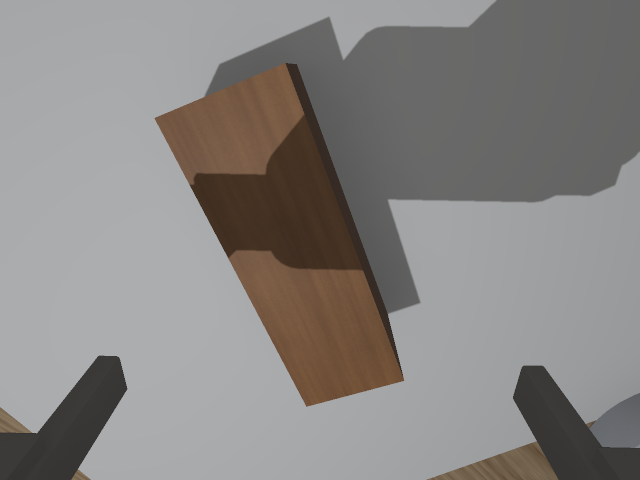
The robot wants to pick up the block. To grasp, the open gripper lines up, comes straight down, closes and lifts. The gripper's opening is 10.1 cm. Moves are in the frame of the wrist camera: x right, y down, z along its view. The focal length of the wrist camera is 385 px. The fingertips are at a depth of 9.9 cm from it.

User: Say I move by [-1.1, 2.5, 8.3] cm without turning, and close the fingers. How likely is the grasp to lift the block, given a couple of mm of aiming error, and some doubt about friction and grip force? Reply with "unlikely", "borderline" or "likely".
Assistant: unlikely
